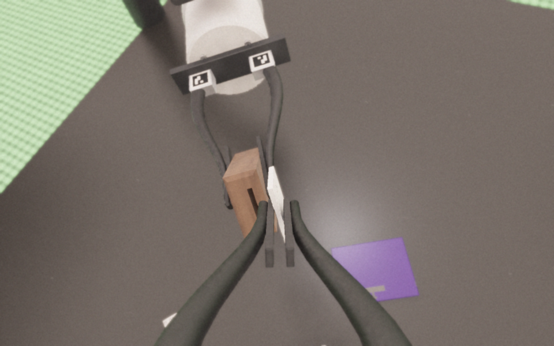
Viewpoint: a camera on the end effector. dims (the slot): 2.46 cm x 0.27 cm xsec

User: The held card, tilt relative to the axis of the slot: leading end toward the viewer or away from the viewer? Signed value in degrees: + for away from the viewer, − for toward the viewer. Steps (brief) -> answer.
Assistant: If it were straight, the held card would be seen about 20° from end-on
It's seen about 19° from end-on
Its tail end leans 20 - 19 = 1° toward the viewer, so its leading end points away from the viewer
Answer: 1
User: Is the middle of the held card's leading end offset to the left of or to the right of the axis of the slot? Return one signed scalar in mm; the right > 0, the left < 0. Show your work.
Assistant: Leading end at (278, 190), slot at (256, 209)
Gap along the axis ≈ 14.7 mm
Pushed straight in, it lands at (278, 180)
Its miss has a component of 19.3 px to the right
Scale that way ≈ 1.95 px/mm
Offset = 19.3 / 1.95 = 9.9 mm
Answer: 9.9
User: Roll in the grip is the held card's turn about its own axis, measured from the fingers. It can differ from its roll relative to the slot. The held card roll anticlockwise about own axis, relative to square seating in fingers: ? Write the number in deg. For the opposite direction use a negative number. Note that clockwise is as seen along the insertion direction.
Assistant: 16
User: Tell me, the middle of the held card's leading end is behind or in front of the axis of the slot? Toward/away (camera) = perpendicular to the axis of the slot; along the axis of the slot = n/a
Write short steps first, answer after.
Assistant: Leading end at (278, 190), slot at (256, 209)
Gap along the axis ≈ 14.7 mm
Pushed straight in, it lands at (278, 180)
Its miss has a component of 31.1 px toward the viewer
Scale that way ≈ 1.83 px/mm
Offset = 31.1 / 1.83 = 17.0 mm
Answer: in front
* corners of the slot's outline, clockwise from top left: (246, 189), (251, 187), (266, 229), (261, 231)
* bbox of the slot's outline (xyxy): [246, 187, 266, 231]
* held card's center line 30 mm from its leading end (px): (279, 215)
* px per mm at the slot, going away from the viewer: 1.8
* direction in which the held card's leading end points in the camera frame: [0.00, -0.27, 0.96]
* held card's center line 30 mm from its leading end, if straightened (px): (278, 216)
